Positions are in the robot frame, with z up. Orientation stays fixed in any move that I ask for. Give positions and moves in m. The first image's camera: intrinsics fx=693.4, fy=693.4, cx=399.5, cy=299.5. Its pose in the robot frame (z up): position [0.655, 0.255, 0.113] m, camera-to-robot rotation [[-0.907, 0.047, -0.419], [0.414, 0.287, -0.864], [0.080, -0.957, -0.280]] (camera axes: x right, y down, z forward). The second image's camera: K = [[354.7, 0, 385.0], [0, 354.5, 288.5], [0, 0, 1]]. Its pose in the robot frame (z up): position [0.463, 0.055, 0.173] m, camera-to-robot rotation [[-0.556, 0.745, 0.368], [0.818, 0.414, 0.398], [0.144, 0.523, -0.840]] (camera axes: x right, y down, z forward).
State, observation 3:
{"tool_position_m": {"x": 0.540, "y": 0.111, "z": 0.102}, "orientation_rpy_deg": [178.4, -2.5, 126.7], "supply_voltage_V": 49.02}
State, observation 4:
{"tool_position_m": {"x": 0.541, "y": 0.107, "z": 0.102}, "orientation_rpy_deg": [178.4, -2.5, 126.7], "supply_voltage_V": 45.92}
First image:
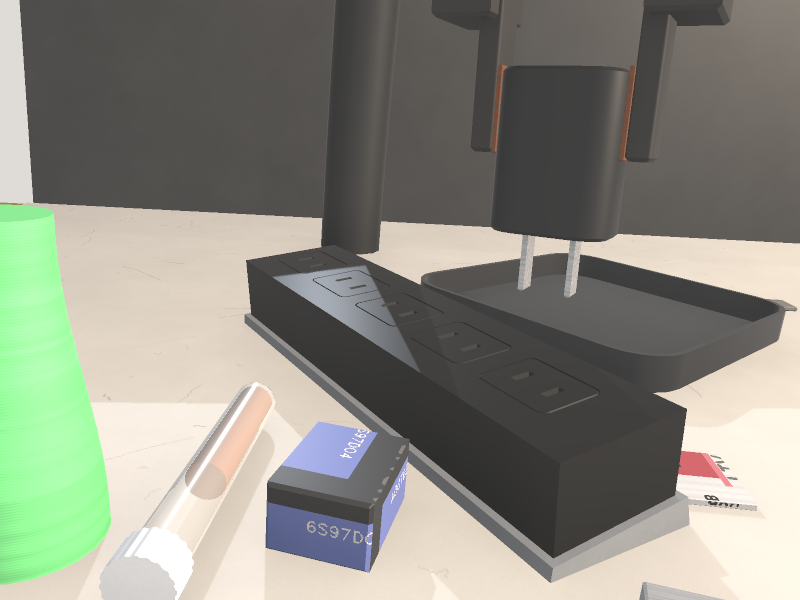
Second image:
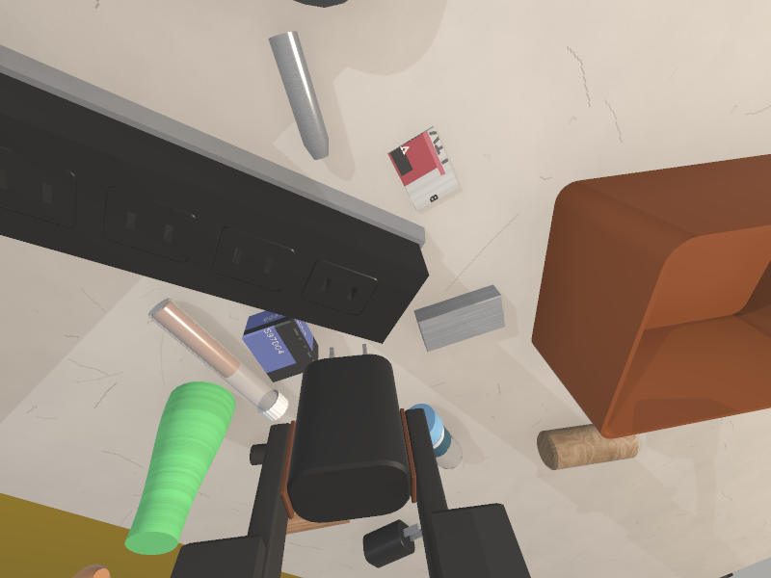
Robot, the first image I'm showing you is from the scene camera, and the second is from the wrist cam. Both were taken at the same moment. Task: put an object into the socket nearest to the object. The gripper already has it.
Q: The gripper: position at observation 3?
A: {"x": 0.540, "y": 0.111, "z": 0.102}

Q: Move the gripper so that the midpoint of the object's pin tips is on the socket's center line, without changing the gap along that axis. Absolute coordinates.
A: {"x": 0.537, "y": 0.100, "z": 0.103}
